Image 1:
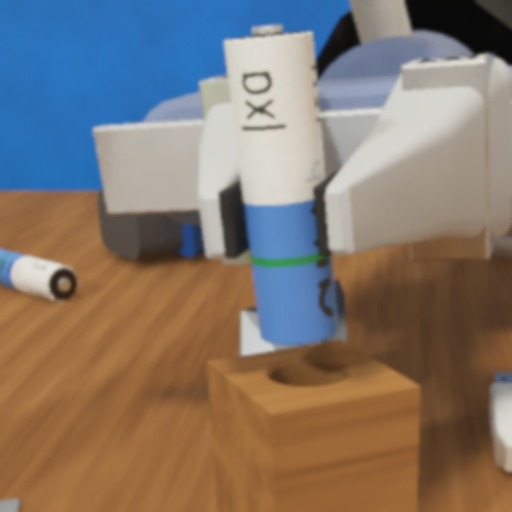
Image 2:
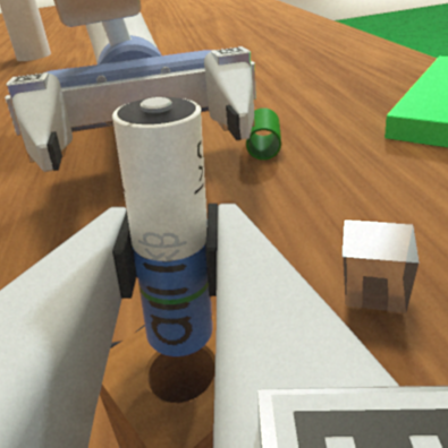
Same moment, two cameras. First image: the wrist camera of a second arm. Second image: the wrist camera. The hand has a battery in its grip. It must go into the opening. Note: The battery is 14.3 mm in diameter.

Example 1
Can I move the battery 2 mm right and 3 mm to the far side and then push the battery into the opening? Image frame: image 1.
No. Tilt the battery's top 4 degrees right, pivoting on its leading end. Then make that move, and push it straight in.
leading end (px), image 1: [299, 334]
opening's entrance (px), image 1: [308, 372]
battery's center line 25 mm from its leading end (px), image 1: [284, 193]
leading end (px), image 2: [179, 330]
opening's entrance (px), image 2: [180, 369]
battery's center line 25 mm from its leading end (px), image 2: [169, 235]
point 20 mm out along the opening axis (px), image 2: [165, 302]
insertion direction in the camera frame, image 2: [0.11, 0.87, 0.48]
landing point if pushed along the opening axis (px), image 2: [185, 356]
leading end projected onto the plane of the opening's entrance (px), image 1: [300, 377]
